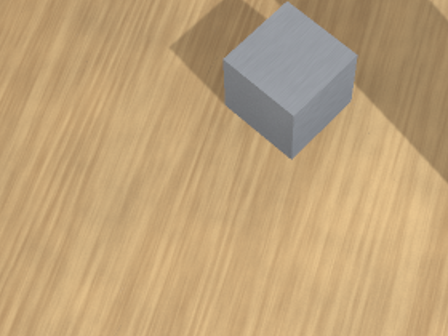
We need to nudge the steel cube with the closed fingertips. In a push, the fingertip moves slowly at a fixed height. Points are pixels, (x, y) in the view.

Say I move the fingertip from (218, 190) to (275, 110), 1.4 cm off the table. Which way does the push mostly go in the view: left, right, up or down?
up

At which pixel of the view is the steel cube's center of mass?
(289, 81)

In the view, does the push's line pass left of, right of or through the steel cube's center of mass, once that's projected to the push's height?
Through it

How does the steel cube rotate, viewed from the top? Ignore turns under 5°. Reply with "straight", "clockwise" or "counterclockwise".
straight
